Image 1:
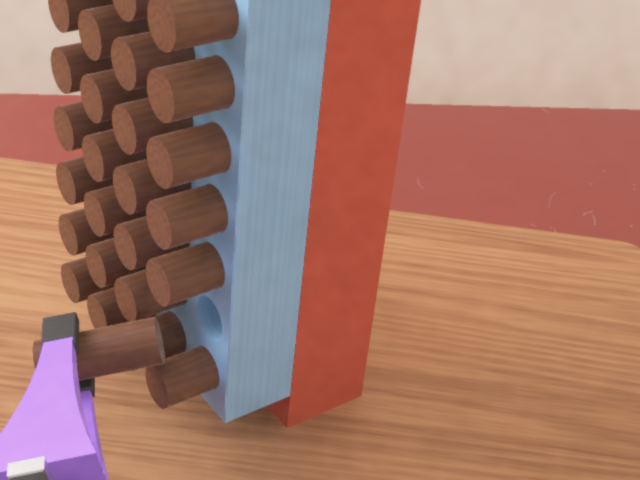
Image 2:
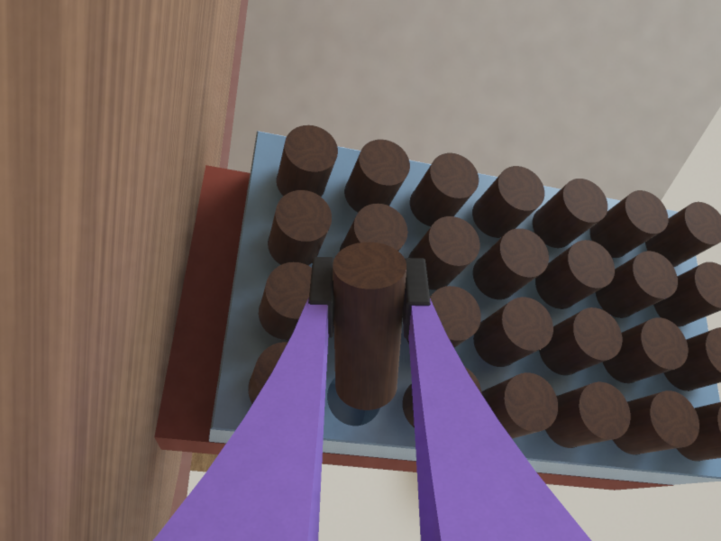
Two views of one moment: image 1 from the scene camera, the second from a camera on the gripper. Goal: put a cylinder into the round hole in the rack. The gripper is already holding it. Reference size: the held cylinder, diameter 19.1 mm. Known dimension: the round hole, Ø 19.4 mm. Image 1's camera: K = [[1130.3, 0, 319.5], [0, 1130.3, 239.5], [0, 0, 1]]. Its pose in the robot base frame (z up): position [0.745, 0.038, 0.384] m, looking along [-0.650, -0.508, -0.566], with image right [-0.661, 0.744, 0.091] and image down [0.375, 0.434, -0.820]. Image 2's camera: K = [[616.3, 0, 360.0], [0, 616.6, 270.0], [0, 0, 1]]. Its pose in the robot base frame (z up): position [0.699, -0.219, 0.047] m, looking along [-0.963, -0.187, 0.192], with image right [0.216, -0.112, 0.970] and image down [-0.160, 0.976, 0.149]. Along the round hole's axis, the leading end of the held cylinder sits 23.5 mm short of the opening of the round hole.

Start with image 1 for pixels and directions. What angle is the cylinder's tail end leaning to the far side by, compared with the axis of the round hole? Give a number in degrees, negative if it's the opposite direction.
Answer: 29
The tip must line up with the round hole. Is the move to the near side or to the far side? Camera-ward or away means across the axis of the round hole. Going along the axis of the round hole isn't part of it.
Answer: near side
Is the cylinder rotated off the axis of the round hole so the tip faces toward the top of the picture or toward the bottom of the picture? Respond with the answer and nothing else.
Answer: down
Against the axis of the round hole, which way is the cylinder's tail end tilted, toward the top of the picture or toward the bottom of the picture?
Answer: up
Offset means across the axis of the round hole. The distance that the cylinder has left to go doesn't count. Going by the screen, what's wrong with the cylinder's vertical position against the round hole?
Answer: It's low
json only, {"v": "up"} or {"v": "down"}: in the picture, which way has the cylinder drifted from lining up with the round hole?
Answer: {"v": "down"}
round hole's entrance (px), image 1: [209, 317]
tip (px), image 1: [159, 340]
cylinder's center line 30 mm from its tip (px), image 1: [85, 355]
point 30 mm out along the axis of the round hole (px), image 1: [144, 341]
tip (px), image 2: [366, 385]
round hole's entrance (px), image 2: [354, 397]
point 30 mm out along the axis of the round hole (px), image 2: [377, 379]
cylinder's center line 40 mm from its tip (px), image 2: [369, 288]
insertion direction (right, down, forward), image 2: [-0.23, 0.37, 0.90]
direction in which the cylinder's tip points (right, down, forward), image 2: [-0.01, 0.76, 0.64]
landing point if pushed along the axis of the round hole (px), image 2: [349, 398]
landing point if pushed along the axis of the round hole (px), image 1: [210, 322]
